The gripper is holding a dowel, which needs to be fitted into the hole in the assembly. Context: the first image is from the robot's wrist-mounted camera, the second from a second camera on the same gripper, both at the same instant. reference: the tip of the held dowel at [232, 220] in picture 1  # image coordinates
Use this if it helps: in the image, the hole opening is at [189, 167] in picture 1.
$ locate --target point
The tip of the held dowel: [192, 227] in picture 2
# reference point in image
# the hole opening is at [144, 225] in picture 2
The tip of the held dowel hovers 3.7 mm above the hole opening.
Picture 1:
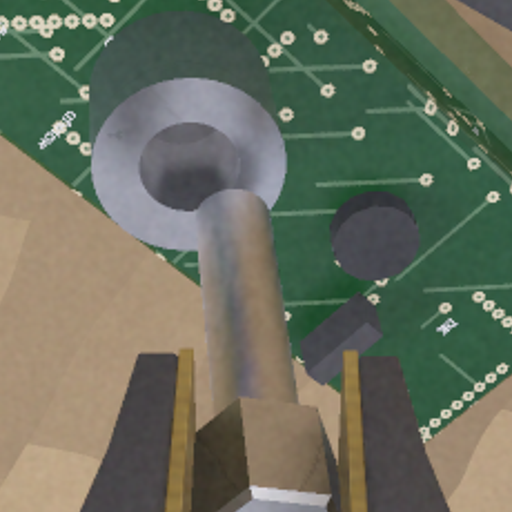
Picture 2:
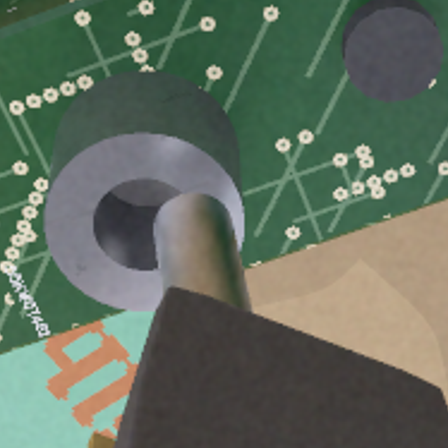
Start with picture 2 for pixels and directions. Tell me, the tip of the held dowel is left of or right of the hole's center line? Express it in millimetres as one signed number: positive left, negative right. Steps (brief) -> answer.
Tip at [192, 227], hole at [144, 225]
Gap along the axis ≈ 3.7 mm
Pushed straight in, it lands at [192, 204]
Its miss has a component of 47.6 px right
Scale that way ≈ 13.56 px/mm
Offset = 47.6 / 13.56 = 3.5 mm
Answer: -3.5

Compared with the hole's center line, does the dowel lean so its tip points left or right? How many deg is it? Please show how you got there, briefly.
Tip at [192, 227]
10 mm back along its center line: [207, 303]
If it were straight, that would be at [194, 297]
The difference has a component of 12.9 px right
At about 14.91 px/mm, that's 12.9 / 14.91 = 0.9 mm
Its rear end leans asin(0.9 / 10) = 5° that way, so its tip points left
Answer: 5° left

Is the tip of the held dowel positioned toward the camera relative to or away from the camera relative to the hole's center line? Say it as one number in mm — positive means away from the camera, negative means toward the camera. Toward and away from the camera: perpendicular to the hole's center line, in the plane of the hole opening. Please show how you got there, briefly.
Picture 2: tip at [192, 227], hole at [144, 225]
Picture 1: tip at [232, 220], hole at [189, 167]
Let g be the gap along the axis, d the offset away from picture 2's camera, and s the offset to the right in picture 2
s ≈ 3.5 mm
In picture 2 it looks 0.0 mm out along the axis: 0.46 g + 0.89 d - 0.03 s = 0.0
In picture 1 it looks 2.7 mm across the axis (right is positive): -0.95 d + 0.3 s = 2.7
Solving: g = 3.6 mm, d = -1.7 mm
Answer: -1.7
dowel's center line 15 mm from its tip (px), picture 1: [249, 352]
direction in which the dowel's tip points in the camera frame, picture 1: [-0.11, -0.71, 0.70]
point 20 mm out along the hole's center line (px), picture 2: [140, 369]
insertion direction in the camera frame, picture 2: [-0.06, -0.56, 0.83]
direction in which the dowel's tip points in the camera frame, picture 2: [-0.15, -0.59, 0.79]
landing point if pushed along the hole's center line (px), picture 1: [228, 195]

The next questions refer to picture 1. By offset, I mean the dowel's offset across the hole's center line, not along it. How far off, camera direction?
2.9 mm too far from the camera.
